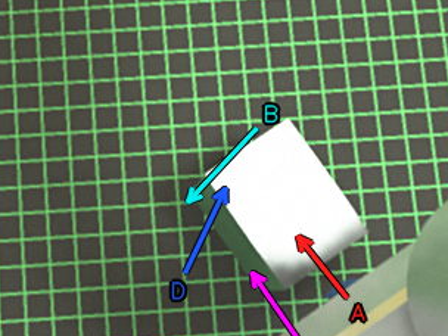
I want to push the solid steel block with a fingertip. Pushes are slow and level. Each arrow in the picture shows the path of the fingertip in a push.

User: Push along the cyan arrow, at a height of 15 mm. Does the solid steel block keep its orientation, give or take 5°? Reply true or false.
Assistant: false
